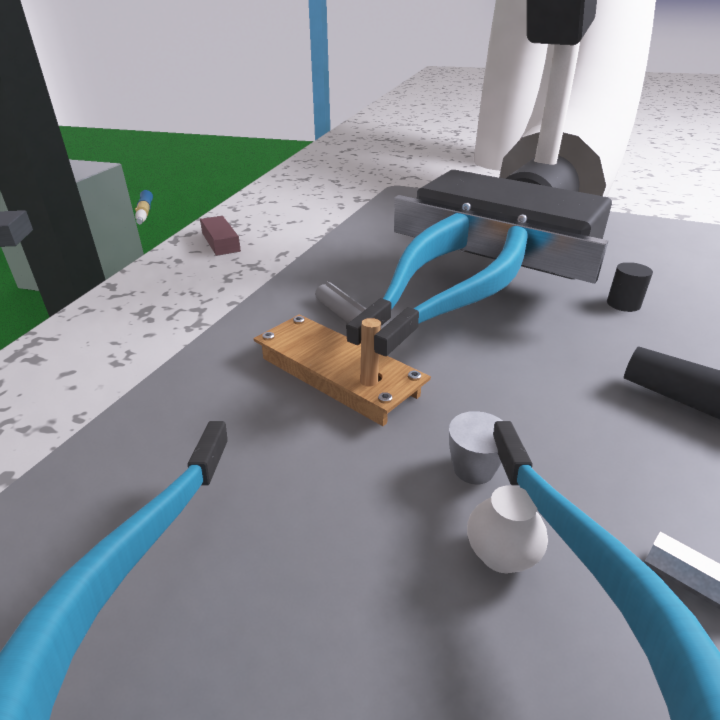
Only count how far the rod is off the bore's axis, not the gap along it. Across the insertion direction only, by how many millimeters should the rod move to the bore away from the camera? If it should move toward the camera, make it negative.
+4 mm
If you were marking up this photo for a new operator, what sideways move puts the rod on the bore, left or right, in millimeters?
Right, 2 mm
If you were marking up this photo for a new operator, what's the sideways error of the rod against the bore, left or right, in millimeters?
Left, 2 mm
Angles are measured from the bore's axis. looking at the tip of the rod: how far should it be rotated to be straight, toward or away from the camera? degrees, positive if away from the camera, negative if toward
+2.8°
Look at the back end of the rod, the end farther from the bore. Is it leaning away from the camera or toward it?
Away
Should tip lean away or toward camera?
away
